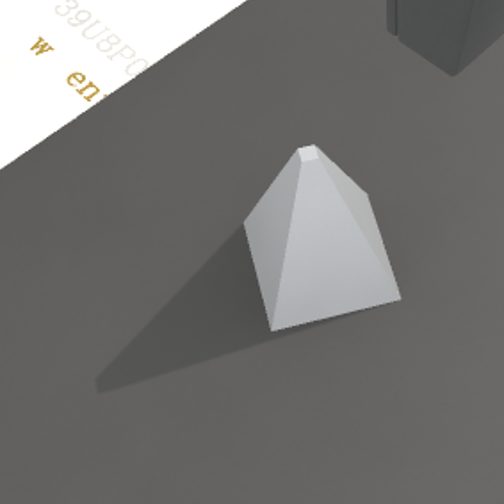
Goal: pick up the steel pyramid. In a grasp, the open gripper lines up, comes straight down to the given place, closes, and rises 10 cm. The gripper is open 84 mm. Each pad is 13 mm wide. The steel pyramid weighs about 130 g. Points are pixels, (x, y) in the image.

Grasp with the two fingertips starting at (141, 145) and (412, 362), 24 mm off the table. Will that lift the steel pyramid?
No.
